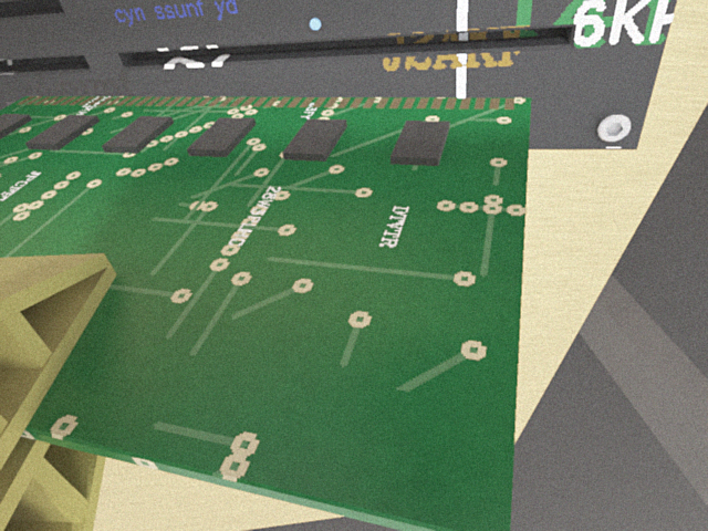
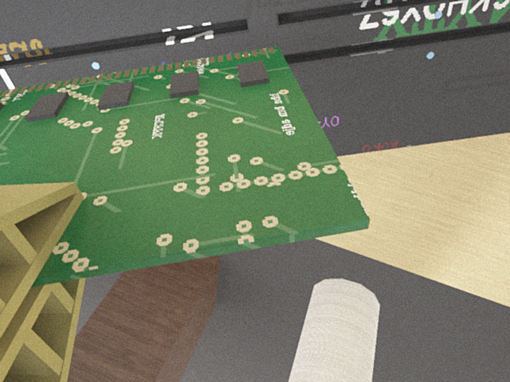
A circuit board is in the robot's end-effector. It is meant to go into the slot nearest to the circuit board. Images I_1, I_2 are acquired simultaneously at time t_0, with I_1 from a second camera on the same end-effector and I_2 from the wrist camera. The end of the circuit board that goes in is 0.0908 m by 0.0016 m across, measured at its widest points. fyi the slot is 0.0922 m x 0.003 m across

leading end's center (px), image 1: (241, 101)
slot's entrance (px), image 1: (319, 50)
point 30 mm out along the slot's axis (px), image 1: (267, 117)
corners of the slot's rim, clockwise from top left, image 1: (120, 54), (566, 27), (564, 45), (126, 67)
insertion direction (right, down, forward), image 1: [0.22, -0.65, 0.72]
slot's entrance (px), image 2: (89, 48)
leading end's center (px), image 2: (89, 79)
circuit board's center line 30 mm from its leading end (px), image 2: (51, 148)
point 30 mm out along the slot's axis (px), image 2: (51, 94)
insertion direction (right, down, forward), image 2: [-0.07, -0.64, 0.76]
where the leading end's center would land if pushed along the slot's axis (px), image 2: (113, 45)
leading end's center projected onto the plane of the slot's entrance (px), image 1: (286, 51)
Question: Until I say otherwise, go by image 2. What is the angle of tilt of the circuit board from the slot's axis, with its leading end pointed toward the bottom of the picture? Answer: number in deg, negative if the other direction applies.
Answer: 0.3
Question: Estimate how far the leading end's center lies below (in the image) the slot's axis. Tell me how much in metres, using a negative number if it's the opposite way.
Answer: -0.0007
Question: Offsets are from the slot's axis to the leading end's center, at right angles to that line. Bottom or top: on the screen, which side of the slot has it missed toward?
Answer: top
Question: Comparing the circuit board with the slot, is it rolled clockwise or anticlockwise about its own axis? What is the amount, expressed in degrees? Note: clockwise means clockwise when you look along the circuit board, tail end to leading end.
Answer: clockwise, 0.5°
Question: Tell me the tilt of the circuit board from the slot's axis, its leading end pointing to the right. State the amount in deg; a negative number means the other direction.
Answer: -3.3
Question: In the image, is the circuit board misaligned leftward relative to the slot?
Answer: No
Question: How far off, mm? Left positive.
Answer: -6.9 mm
